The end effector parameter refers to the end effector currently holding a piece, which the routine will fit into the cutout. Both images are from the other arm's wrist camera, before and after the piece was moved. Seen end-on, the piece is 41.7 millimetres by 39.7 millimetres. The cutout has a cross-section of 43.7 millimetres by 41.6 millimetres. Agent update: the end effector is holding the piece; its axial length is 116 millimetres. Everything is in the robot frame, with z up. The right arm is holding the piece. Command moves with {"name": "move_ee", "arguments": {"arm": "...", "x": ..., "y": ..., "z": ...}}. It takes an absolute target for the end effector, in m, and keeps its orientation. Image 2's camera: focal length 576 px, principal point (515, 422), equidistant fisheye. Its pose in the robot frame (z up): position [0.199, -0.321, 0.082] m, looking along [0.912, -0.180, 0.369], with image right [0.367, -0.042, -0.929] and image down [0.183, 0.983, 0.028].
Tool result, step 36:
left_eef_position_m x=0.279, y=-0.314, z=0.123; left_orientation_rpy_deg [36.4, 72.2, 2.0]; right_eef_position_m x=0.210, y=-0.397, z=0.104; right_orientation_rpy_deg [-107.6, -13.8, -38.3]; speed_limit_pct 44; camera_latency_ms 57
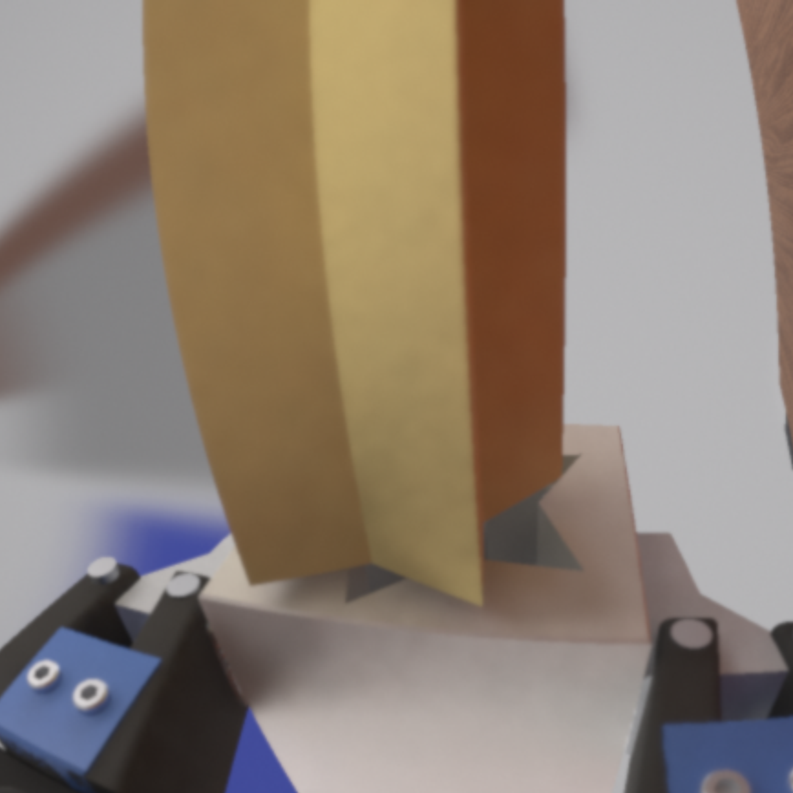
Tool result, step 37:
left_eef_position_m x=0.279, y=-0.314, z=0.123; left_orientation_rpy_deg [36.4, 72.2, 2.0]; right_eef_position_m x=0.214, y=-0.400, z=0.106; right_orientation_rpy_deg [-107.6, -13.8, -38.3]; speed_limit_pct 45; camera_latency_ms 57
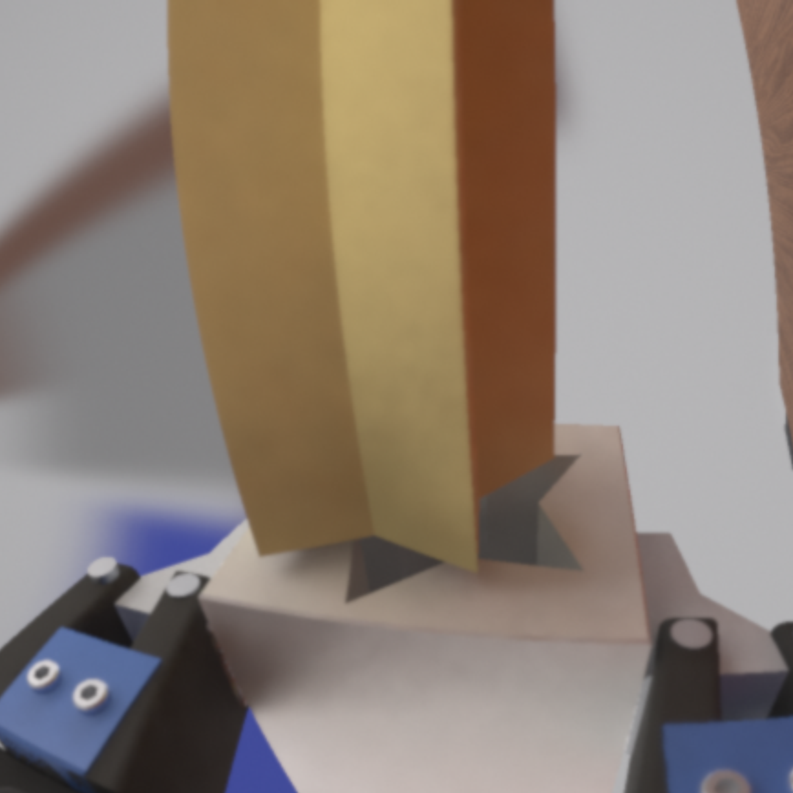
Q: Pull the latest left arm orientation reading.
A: [36.4, 72.2, 2.0]
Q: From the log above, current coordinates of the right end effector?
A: x=0.214, y=-0.400, z=0.106
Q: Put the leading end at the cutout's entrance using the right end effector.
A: {"name": "move_ee", "arguments": {"arm": "right", "x": 0.218, "y": -0.398, "z": 0.101}}
